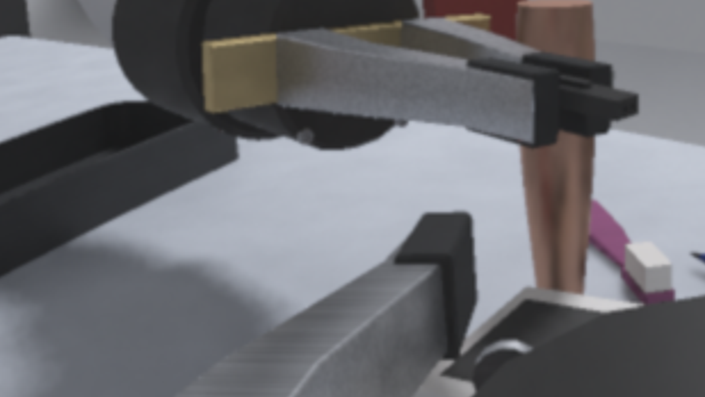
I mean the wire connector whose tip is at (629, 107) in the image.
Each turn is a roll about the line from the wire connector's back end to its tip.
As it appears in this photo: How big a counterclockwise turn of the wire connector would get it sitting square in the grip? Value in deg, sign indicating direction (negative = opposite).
-6.4

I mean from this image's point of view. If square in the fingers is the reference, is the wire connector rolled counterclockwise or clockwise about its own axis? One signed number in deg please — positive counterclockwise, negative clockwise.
6.4
